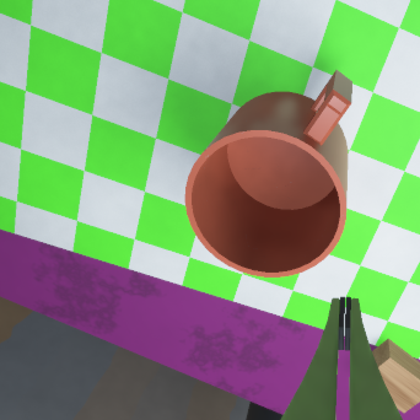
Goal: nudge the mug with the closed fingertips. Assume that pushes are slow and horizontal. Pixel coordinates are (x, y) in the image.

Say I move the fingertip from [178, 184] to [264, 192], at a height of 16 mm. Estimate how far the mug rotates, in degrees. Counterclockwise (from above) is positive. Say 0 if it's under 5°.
29
